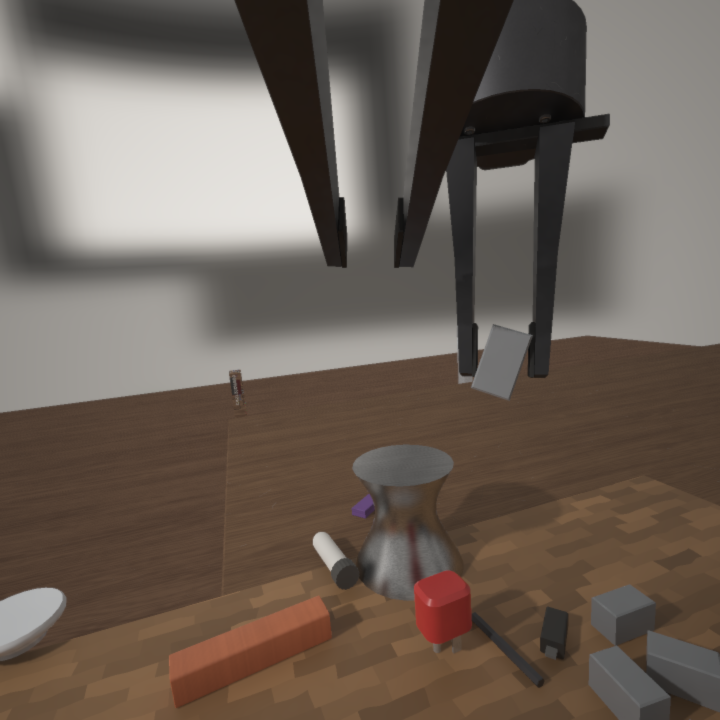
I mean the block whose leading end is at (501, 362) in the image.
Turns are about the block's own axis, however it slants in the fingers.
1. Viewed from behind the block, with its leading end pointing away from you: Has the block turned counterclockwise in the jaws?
Yes
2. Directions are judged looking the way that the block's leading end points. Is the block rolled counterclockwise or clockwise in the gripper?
Counterclockwise
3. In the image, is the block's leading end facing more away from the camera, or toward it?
Toward
